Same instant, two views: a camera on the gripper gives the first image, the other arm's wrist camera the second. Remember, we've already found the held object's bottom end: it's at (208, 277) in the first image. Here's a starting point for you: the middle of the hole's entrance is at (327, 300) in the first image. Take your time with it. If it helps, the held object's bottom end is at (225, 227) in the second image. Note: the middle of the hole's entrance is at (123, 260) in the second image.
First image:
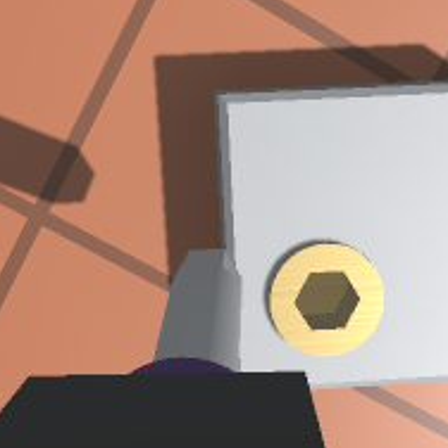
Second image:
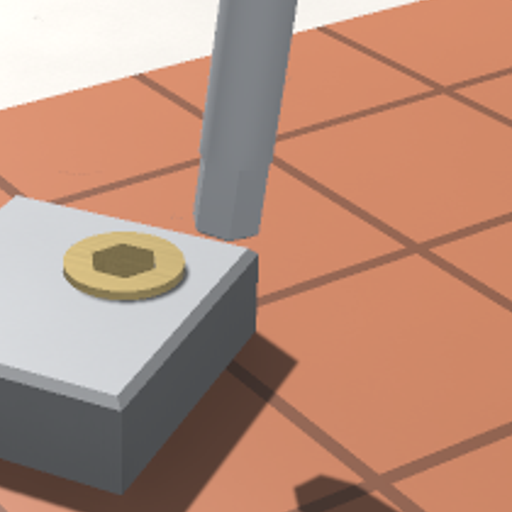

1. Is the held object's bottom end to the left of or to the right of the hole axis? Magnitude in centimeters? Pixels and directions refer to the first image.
Left, 1.76 cm

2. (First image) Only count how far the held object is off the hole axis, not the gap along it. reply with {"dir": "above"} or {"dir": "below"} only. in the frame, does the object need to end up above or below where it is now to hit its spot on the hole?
{"dir": "below"}

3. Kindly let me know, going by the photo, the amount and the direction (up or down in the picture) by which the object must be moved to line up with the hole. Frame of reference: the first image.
Down, 5.9 mm

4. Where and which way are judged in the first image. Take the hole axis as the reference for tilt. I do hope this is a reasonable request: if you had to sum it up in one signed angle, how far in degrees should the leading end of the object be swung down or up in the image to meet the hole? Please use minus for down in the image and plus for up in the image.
-3.9°

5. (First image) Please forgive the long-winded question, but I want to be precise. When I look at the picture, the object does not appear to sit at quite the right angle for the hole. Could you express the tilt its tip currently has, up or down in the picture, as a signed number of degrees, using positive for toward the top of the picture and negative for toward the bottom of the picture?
+3.9°

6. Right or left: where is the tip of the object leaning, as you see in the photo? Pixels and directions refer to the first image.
right

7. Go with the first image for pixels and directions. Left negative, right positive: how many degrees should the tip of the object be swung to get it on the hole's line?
-4.9°

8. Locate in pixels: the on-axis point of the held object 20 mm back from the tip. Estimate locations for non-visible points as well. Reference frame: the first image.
(202, 320)

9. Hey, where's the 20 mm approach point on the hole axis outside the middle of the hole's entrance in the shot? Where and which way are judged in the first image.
(348, 331)

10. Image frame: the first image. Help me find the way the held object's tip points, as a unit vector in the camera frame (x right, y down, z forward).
[-0.01, -0.39, 0.92]

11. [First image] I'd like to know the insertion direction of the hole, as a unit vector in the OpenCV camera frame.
[-0.09, -0.33, 0.94]

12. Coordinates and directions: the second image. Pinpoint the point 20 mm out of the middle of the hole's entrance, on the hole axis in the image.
(123, 126)

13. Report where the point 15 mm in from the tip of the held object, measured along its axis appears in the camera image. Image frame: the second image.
(241, 117)

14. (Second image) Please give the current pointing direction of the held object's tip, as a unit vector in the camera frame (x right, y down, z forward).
[-0.08, 0.88, 0.46]

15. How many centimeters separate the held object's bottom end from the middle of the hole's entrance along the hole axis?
1.24 cm

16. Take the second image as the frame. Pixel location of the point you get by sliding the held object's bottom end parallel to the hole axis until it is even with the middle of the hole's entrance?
(222, 312)

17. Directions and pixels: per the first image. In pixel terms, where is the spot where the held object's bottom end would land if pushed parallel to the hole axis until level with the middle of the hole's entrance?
(203, 261)
